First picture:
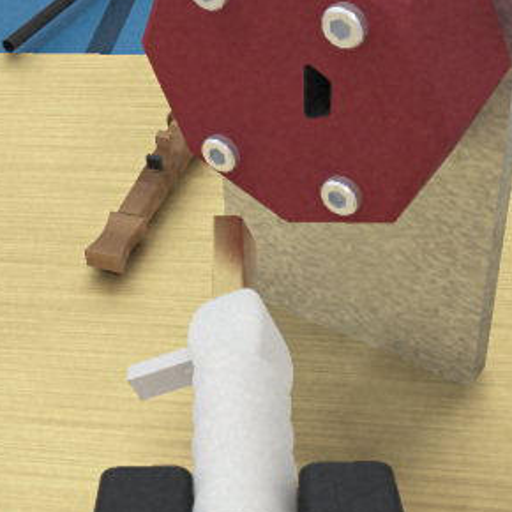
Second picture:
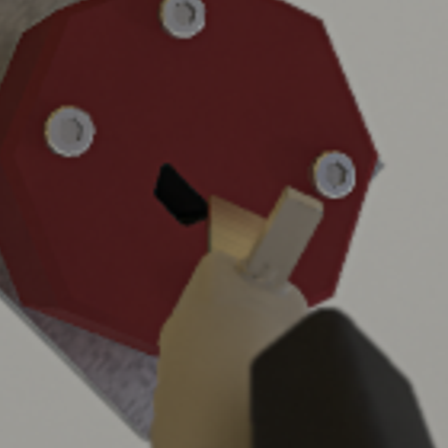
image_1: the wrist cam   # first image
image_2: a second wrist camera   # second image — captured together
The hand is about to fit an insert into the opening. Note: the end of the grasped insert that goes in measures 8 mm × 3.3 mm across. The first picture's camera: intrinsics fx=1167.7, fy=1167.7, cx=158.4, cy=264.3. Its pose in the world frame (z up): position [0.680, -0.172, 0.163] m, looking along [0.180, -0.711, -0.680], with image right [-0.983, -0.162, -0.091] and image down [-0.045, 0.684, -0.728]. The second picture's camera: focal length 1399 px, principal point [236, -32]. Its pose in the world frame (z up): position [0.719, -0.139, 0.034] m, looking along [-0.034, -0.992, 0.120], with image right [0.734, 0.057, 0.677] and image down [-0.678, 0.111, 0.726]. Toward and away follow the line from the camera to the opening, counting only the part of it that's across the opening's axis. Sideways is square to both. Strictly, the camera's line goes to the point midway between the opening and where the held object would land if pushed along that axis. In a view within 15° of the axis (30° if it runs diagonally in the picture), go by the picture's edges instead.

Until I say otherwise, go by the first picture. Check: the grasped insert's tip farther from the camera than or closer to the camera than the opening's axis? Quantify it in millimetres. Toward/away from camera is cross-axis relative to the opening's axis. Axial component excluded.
2.8 mm closer

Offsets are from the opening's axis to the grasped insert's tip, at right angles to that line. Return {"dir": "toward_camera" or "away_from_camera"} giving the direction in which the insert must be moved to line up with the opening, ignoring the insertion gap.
{"dir": "away_from_camera"}

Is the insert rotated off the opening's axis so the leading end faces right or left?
left

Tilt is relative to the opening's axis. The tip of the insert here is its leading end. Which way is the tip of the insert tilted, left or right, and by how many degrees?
Left, 25 degrees

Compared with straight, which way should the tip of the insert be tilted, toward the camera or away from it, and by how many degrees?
Toward the camera, 24°

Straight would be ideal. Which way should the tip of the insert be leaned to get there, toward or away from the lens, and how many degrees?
Toward the lens, 24°

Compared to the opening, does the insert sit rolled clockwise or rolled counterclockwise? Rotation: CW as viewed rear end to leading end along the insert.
counterclockwise

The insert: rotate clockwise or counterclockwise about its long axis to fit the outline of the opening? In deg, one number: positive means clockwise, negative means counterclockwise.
22
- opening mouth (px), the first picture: [317, 94]
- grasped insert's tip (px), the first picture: [237, 234]
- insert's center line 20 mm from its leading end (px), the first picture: [240, 349]
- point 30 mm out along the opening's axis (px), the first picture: [194, 220]
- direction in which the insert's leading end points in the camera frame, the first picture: [0.03, -0.63, 0.77]
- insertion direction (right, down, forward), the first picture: [0.58, -0.59, 0.56]
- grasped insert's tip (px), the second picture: [238, 222]
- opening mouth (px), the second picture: [179, 198]
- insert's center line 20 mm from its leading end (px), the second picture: [238, 319]
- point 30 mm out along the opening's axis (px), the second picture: [278, 184]
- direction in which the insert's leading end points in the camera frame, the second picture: [0.00, -0.25, 0.97]
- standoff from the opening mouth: 29.2 mm
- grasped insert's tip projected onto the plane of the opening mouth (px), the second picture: [147, 230]
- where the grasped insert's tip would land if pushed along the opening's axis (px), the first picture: [354, 108]

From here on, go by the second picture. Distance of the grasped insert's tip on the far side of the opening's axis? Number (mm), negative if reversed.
-4.6

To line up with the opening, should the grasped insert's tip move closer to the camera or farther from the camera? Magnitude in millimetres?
4.6 mm farther
